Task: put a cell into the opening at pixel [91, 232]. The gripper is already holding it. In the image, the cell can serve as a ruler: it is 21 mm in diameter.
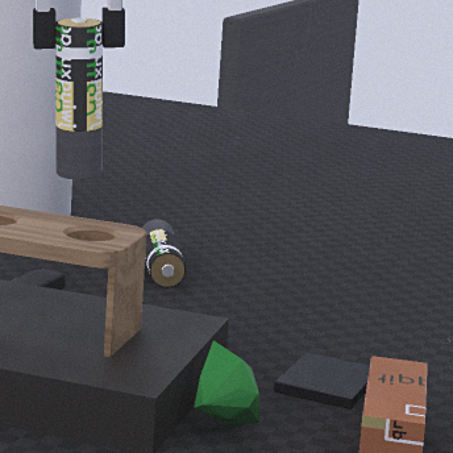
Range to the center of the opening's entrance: 61.6 cm
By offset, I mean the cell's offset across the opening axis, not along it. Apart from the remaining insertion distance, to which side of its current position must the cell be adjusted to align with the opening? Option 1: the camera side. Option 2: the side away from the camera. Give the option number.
1
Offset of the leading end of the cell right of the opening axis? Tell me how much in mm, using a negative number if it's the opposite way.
-6.9
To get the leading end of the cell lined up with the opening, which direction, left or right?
Right
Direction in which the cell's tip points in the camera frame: [-0.01, 0.96, 0.27]
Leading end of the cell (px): (79, 172)
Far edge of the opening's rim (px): (91, 226)
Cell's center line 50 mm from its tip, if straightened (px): (84, 64)
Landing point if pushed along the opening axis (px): (76, 221)
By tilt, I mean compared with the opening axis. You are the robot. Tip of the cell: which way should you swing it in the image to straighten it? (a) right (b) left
b
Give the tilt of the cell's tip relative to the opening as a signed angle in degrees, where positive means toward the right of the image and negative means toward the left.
+3°
